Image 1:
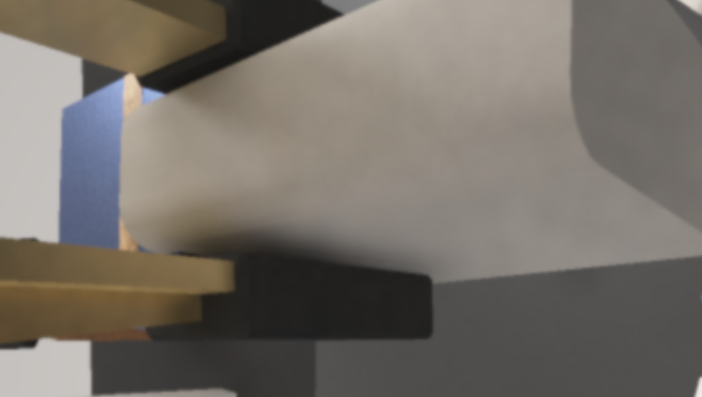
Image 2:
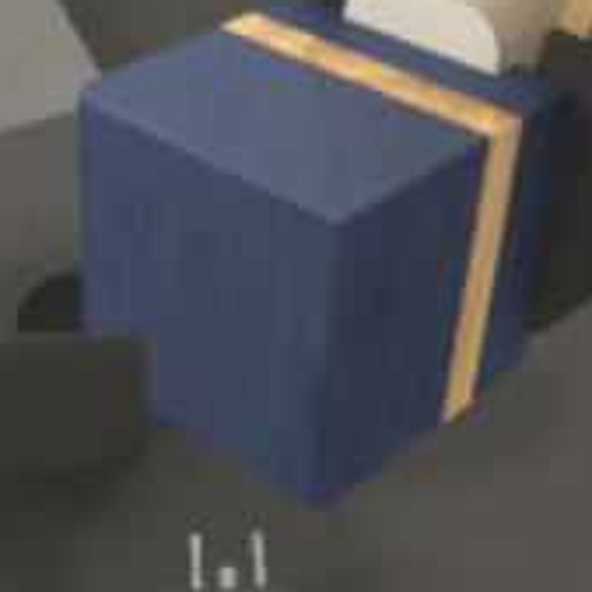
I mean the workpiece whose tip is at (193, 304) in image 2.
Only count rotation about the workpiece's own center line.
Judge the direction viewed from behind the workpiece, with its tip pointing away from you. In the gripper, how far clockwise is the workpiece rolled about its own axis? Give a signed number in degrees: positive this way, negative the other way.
+5
